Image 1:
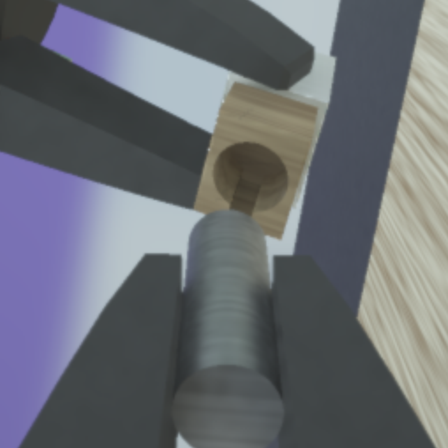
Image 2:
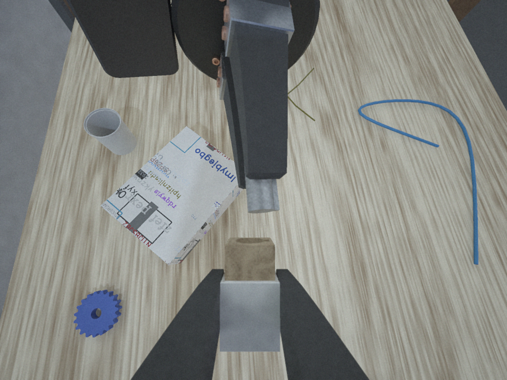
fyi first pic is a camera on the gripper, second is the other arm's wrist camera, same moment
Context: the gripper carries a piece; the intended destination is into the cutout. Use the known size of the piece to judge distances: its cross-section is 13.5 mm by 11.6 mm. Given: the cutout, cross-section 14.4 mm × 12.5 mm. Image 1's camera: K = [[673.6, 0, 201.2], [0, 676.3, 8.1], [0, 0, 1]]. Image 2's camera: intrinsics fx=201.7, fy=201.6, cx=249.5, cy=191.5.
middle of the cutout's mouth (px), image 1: (250, 177)
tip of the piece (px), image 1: (227, 245)
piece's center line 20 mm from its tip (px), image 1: (227, 339)
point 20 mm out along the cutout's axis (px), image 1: (225, 248)
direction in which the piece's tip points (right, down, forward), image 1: [0.04, -0.22, 0.98]
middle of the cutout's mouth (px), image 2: (249, 240)
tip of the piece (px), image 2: (261, 211)
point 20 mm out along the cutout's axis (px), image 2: (249, 193)
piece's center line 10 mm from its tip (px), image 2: (259, 188)
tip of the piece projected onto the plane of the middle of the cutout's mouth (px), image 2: (261, 240)
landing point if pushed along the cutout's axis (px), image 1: (242, 202)
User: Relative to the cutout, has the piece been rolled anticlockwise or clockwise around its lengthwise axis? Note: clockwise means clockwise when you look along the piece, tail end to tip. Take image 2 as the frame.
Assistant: anticlockwise
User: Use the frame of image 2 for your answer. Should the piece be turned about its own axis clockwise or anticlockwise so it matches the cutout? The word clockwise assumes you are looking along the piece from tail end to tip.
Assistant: clockwise
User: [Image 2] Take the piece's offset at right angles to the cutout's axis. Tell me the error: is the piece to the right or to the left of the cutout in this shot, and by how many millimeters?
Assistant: To the right, 4.9 millimeters
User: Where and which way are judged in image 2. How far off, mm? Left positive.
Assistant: -4.9 mm
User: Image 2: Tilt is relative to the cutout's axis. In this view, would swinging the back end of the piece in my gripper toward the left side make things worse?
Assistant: Yes
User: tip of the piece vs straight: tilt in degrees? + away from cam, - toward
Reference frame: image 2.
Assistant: -11°
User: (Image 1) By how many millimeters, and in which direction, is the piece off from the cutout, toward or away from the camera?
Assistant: 4.9 mm away from the camera
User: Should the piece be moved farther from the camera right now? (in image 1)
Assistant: No
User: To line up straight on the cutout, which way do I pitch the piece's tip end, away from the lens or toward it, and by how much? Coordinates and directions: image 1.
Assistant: Toward the lens, 5°
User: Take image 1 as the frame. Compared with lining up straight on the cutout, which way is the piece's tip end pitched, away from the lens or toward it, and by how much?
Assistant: Away from the lens, 5°
